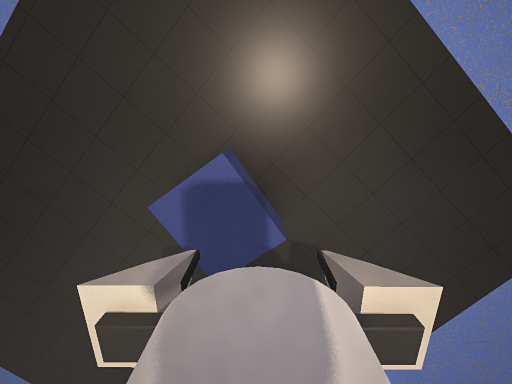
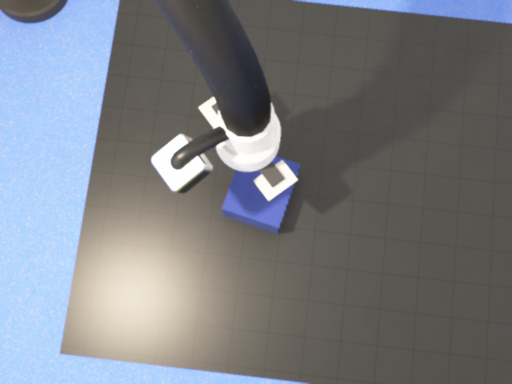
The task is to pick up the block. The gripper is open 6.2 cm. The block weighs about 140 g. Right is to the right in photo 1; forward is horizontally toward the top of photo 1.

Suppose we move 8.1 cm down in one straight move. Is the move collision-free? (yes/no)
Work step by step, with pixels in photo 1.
Path of the gripper's tip: [258, 254] to [258, 204]
Height above the table: 6.8 cm to -1.3 cm
After 3.3 cm, a finger hits the block at [210, 225].
Answer: no

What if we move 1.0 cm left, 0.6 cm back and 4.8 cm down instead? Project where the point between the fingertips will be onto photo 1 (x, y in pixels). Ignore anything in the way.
[245, 226]
